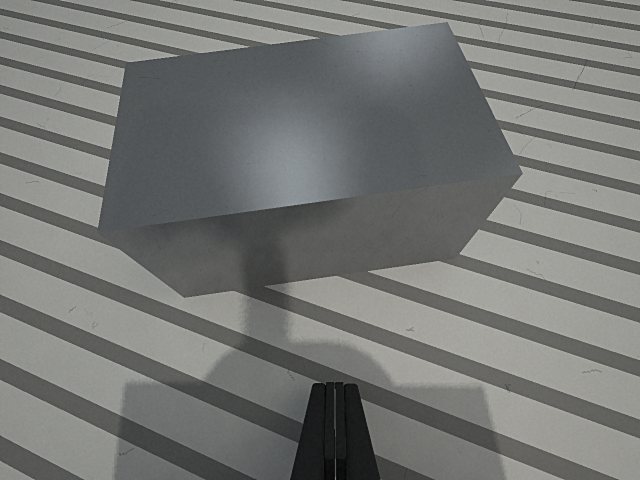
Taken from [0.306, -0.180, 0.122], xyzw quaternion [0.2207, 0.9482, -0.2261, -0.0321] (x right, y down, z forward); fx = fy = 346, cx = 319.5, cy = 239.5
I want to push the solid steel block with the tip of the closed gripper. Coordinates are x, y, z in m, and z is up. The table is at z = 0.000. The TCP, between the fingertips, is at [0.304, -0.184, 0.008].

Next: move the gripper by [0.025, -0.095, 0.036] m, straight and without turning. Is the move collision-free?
No

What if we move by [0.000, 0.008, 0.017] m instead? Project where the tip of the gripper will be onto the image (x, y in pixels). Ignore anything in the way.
[348, 420]

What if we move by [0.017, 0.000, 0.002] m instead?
[282, 421]

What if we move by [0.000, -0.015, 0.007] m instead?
[312, 343]

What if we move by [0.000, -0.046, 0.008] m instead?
[274, 259]
